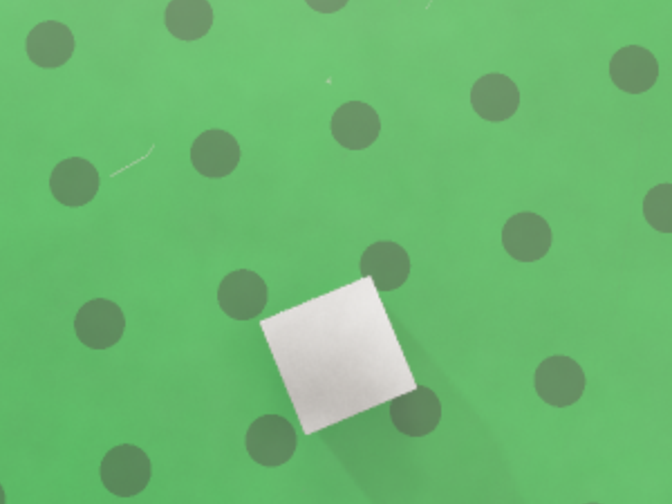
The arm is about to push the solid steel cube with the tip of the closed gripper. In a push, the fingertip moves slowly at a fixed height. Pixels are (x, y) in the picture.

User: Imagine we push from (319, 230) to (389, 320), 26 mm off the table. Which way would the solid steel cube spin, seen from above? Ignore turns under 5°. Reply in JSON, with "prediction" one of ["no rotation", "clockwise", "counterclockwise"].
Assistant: {"prediction": "clockwise"}
